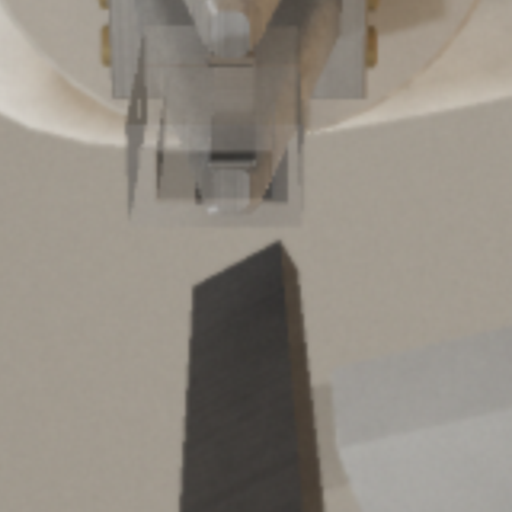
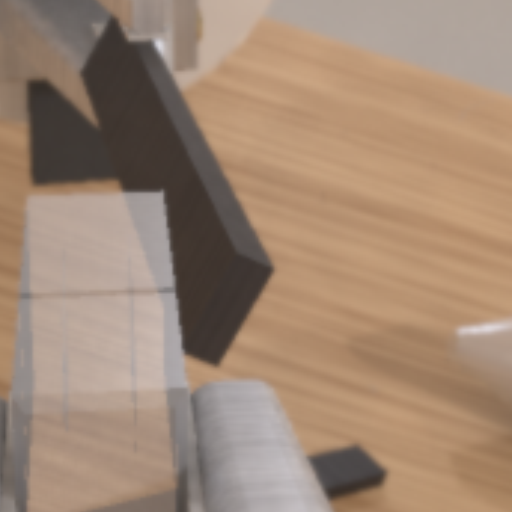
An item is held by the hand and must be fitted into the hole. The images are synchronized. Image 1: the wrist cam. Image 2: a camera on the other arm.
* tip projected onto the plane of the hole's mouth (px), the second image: [228, 314]
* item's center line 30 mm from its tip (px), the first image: [249, 430]
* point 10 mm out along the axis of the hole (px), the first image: [212, 227]
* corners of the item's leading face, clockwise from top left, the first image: [192, 286], [279, 239], [298, 269], [211, 316]
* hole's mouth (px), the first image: [215, 176]
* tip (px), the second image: [227, 310]
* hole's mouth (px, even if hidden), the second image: [97, 289]
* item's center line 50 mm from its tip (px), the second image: [128, 85]
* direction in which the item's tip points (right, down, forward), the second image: [0.22, 0.29, -0.93]

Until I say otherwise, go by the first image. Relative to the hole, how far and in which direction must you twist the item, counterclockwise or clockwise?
Twist it 29° clockwise.

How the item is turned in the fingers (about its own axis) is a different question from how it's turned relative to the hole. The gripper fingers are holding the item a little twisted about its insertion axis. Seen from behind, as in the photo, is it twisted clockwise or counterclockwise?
Counterclockwise
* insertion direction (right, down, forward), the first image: [-0.07, -0.42, 0.90]

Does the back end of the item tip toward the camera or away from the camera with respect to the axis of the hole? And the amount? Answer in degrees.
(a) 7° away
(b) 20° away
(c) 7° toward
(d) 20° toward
c
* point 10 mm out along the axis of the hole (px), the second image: [96, 227]

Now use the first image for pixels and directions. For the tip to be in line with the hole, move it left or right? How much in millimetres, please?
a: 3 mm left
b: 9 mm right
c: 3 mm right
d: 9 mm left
a

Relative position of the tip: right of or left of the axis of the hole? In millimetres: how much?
right, 3 mm
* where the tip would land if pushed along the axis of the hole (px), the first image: [245, 274]

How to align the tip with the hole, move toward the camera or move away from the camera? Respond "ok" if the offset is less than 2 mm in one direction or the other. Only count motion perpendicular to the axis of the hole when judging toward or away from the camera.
toward
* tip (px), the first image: [245, 278]

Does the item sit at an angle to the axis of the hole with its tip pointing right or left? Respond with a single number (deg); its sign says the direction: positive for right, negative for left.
-1

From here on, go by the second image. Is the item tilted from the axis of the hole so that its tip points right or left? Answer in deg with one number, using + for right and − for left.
7

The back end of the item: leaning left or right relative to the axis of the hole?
left

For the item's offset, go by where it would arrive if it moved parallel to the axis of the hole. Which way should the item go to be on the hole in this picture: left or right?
left

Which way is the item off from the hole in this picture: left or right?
right
